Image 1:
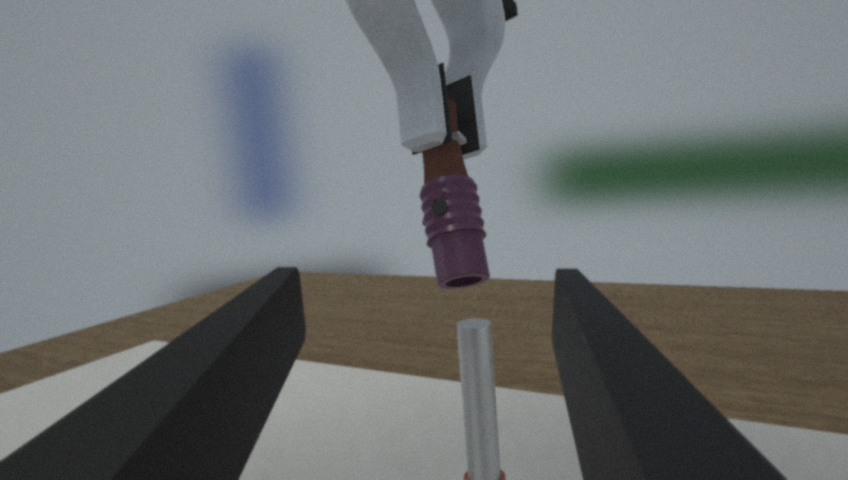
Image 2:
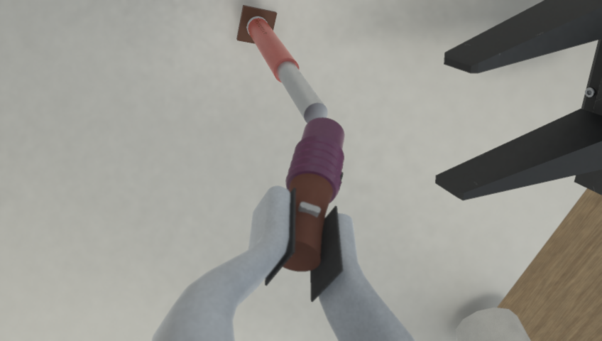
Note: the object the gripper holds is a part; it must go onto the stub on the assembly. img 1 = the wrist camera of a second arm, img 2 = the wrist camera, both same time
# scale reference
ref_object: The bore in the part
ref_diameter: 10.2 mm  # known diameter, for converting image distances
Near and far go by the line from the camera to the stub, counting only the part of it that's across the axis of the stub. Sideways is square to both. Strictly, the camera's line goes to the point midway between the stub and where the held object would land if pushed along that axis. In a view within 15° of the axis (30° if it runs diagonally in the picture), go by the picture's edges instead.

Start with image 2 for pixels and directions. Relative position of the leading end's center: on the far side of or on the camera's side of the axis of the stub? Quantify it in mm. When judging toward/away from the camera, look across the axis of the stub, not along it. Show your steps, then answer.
Image 2: leading end at (324, 133), stub at (315, 114)
Image 1: leading end at (463, 281), stub at (473, 323)
Let g be the gap along the axis, d the offset away from image 2's camera, and s the offset to the right in image 2
s ≈ -1.4 mm
In image 2 it looks 7.5 mm out along the axis: 0.53 g + 0.85 d + 0.01 s = 7.5
In image 1 it looks 11.5 mm out along the axis: 0.96 g - 0.12 d - 0.26 s = 11.5
Solving: g = 11.8 mm, d = 1.5 mm
So: far side, 1.5 mm

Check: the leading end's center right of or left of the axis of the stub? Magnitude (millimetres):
left, 1.4 mm

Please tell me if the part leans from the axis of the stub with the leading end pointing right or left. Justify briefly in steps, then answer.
Leading end at (324, 133)
50 mm back along its center line: (298, 242)
If it were straight, that would be at (381, 221)
The difference has a component of 81.2 px left
At about 3.64 px/mm, that's 81.2 / 3.64 = 22.3 mm
Its rear end leans asin(22.3 / 50) = 26° that way, so its leading end points right
So: right
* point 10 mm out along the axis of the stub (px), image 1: (471, 288)
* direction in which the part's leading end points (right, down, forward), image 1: [0.14, 0.94, -0.33]
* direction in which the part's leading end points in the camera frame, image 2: [0.18, -0.66, 0.73]
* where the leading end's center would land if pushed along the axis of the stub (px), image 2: (314, 119)
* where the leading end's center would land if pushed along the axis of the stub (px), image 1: (466, 323)

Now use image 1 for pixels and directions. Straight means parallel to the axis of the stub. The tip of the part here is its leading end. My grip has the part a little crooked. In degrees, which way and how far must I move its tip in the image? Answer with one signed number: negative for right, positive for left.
6°

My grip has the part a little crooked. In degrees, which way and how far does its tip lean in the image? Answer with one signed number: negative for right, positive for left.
-6°
